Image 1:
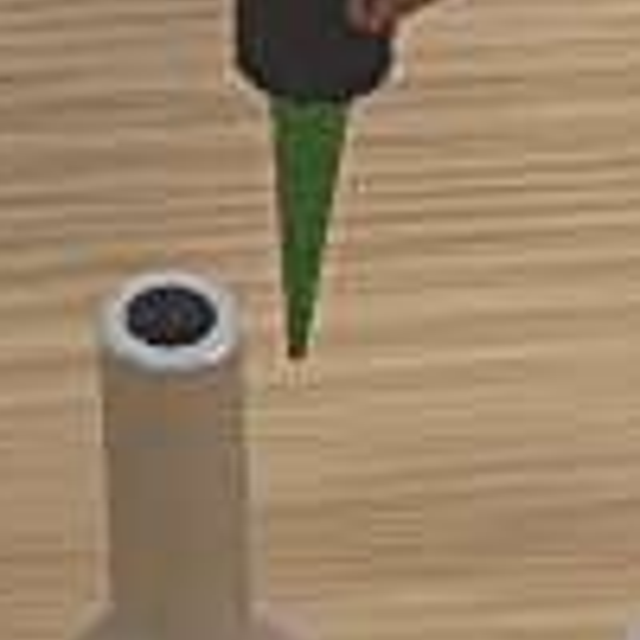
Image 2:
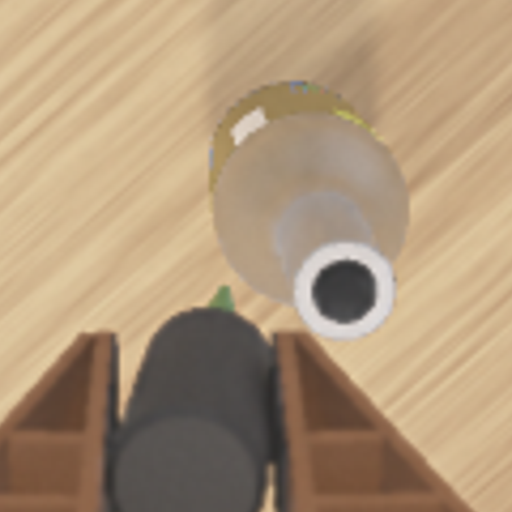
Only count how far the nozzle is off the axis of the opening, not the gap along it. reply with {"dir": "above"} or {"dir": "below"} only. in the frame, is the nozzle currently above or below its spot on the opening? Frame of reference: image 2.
{"dir": "above"}

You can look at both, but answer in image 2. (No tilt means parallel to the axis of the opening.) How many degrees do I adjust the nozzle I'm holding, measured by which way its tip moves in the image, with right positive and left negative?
-4°

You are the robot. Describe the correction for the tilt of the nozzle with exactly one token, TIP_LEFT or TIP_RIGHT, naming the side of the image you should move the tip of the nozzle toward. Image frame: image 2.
TIP_LEFT

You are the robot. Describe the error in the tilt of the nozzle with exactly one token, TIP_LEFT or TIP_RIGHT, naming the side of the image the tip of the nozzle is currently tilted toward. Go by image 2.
TIP_RIGHT

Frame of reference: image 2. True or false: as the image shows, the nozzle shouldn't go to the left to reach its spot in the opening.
True
